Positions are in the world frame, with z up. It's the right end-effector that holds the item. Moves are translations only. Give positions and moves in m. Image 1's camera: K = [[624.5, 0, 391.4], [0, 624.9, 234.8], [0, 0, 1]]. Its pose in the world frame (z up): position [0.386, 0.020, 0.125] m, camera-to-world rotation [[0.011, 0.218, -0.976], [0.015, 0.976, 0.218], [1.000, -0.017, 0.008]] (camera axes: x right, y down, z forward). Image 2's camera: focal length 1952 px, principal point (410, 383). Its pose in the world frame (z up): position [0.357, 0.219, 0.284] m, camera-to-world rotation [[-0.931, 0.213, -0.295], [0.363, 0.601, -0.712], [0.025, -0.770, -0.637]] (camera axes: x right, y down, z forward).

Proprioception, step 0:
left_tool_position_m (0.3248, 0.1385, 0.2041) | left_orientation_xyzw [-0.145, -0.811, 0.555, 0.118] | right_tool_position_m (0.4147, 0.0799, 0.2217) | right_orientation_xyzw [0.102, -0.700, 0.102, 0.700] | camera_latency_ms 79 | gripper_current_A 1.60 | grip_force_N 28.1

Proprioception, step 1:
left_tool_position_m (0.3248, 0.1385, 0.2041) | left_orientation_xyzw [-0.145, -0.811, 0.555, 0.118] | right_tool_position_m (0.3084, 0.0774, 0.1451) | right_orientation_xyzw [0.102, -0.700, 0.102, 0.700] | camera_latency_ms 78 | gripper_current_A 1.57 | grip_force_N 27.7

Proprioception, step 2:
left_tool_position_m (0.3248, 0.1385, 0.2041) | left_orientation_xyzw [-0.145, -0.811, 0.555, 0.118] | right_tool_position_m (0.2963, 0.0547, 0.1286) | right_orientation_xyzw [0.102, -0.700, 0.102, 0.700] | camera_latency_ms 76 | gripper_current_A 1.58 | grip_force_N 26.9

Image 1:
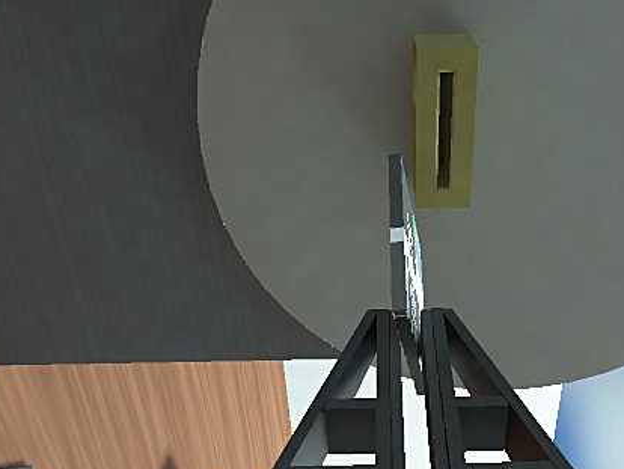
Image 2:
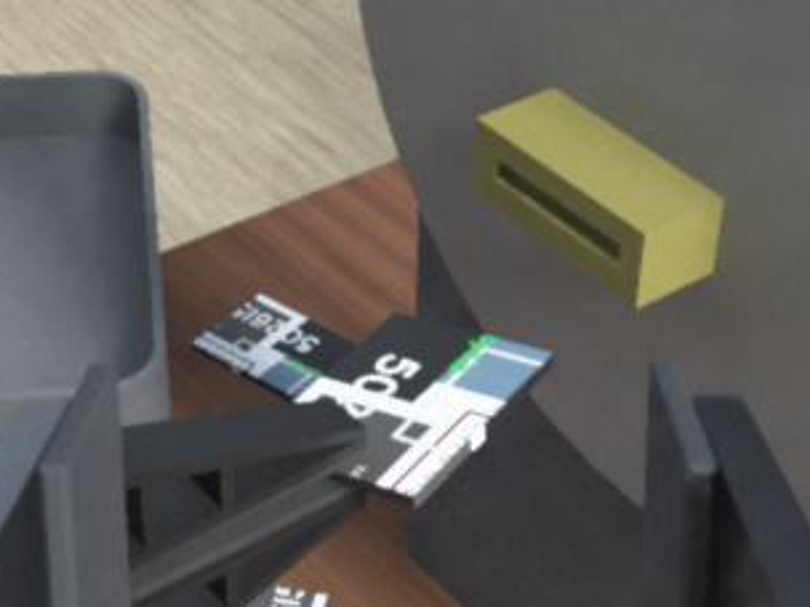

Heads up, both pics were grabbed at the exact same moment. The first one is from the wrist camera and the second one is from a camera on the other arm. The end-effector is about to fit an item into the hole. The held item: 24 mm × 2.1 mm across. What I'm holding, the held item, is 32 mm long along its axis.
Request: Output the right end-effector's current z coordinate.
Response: 0.1286

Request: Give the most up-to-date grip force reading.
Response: 26.9 N

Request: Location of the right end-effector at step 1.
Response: (0.3084, 0.0774, 0.1451)

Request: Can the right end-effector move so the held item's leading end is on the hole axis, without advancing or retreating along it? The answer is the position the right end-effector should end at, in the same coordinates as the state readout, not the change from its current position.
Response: (0.2981, 0.0484, 0.1373)
